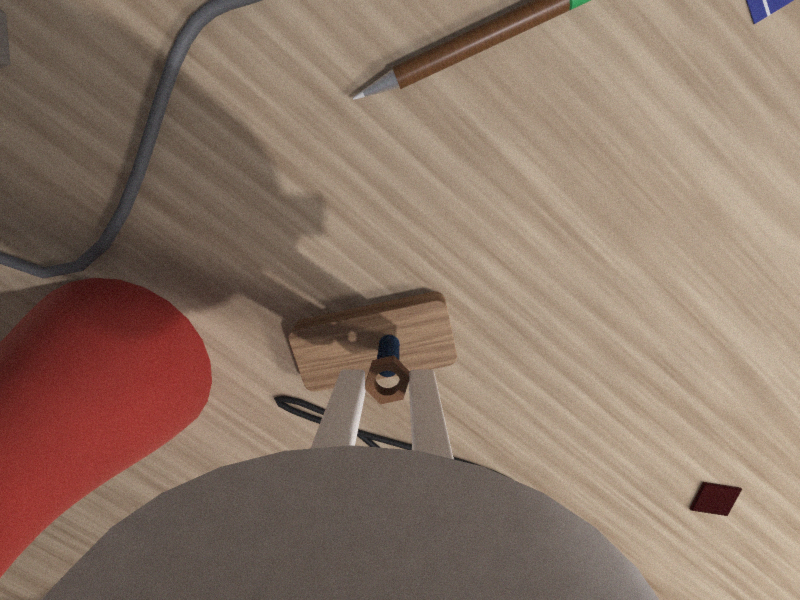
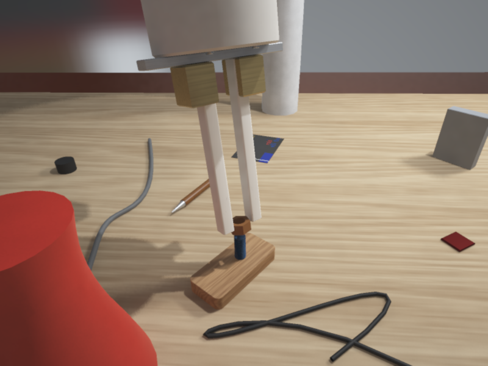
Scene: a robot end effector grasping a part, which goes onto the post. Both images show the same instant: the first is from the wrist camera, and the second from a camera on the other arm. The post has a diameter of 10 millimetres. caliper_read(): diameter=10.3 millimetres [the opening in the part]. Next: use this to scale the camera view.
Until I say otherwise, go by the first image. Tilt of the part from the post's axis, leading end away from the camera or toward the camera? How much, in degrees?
away, 11°

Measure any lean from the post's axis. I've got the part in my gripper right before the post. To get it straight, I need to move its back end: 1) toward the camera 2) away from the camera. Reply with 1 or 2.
2
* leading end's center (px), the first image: (387, 376)
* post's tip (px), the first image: (387, 367)
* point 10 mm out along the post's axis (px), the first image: (386, 379)
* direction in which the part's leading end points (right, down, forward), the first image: [0.00, -0.17, 0.99]
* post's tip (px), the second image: (239, 235)
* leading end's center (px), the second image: (240, 229)
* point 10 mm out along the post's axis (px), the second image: (239, 226)
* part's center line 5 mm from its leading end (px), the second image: (239, 224)
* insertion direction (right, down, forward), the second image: [0.02, 0.84, 0.54]
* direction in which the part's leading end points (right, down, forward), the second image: [0.11, 0.91, 0.39]
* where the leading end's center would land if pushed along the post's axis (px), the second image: (240, 235)
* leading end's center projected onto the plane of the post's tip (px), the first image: (388, 368)
